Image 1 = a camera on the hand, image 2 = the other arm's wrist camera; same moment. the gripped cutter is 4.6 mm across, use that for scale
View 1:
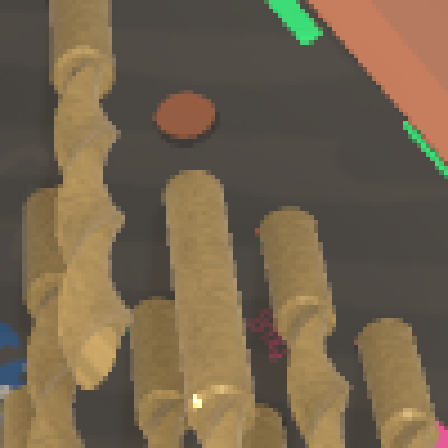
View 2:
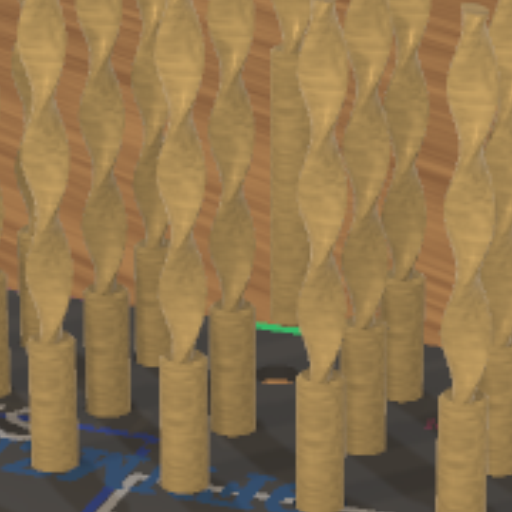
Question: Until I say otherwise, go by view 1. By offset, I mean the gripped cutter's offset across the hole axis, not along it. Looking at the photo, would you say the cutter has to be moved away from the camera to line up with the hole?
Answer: No
